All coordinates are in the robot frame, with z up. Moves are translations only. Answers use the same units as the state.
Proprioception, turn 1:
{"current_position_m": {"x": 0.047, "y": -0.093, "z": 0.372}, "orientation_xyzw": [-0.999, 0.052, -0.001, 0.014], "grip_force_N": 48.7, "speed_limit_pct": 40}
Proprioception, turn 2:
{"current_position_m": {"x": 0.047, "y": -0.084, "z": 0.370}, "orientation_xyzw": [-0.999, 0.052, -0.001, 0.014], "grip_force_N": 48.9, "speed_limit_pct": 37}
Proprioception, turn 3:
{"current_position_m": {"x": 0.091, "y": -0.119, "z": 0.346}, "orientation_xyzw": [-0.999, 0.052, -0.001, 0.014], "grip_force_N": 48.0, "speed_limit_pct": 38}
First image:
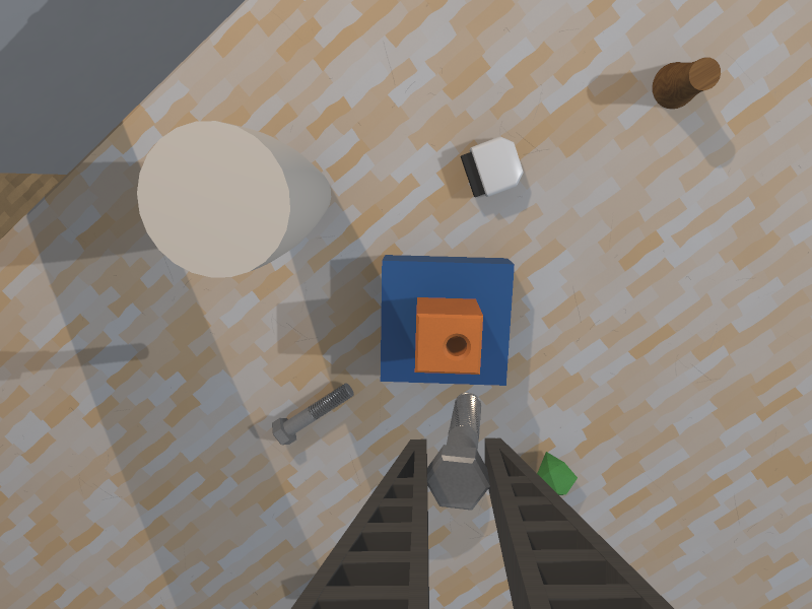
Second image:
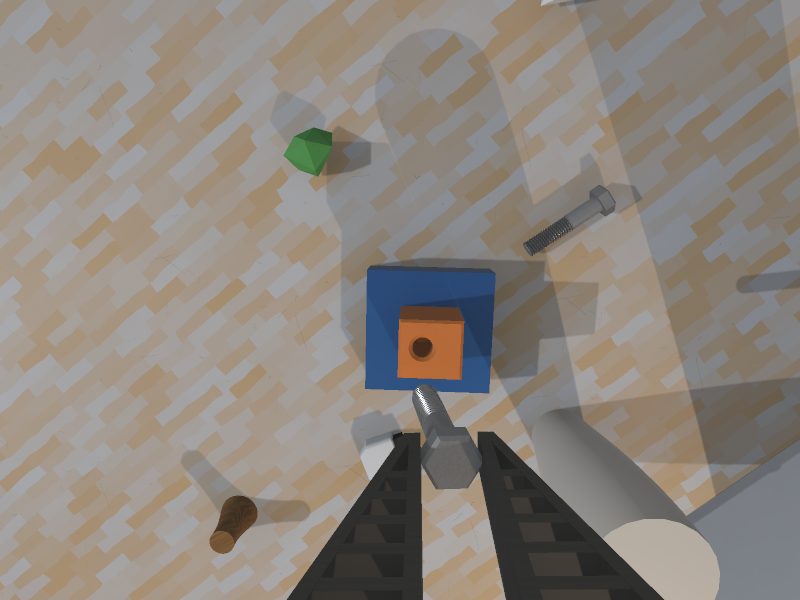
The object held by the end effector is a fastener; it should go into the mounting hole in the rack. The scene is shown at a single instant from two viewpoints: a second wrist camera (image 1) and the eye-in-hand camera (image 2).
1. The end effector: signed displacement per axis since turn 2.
{"x": 0.044, "y": -0.035, "z": -0.024}

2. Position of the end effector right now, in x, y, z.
{"x": 0.091, "y": -0.119, "z": 0.346}

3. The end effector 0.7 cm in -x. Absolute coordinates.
{"x": 0.084, "y": -0.119, "z": 0.346}

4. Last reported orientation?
[-0.999, 0.052, -0.001, 0.014]
